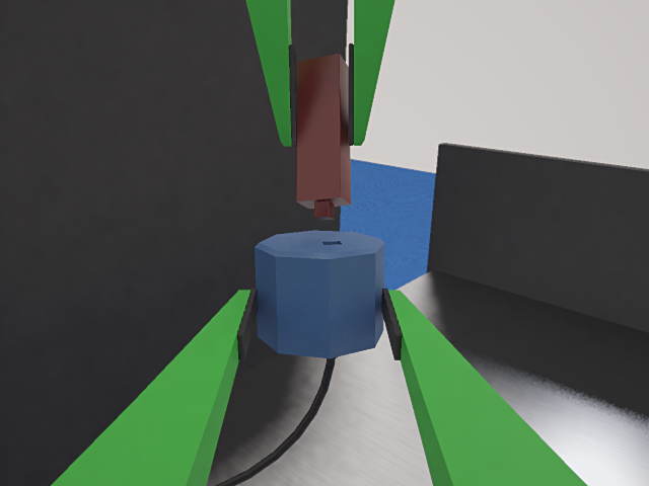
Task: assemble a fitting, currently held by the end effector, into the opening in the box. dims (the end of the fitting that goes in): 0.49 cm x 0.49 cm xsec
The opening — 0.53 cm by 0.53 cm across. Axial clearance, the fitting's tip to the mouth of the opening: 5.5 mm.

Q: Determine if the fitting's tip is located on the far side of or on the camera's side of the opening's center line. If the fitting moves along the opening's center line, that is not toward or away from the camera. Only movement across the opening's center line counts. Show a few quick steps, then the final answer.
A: Tip at (324, 218), opening at (331, 242)
Gap along the axis ≈ 5.5 mm
Pushed straight in, it lands at (324, 236)
Its miss has a component of 6.9 px away from the camera
Scale that way ≈ 0.62 px/mm
Offset = 6.9 / 0.62 = 11.1 mm
Answer: far side
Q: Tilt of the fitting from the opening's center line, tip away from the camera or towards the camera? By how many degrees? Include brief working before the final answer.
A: If it were straight, the fitting would be seen about 81° from end-on
It's seen about 102° from end-on
Its rear end leans 102 - 81 = 21° away from the camera, so its tip points towards the camera
Answer: towards, 21 degrees
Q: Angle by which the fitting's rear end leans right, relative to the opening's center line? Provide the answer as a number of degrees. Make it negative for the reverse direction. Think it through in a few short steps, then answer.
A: Tip at (324, 218)
50 mm back along its center line: (323, 67)
If it were straight, that would be at (322, 48)
The difference has a component of 0.8 px right
At about 3.25 px/mm, that's 0.8 / 3.25 = 0.2 mm
Its rear end leans asin(0.2 / 50) = 0° that way
Answer: 0
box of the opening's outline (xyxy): [321, 240, 342, 244]
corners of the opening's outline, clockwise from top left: (321, 241), (339, 240), (342, 244), (323, 244)
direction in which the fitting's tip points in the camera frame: [0.00, 0.99, -0.17]
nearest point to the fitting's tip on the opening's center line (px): (331, 224)
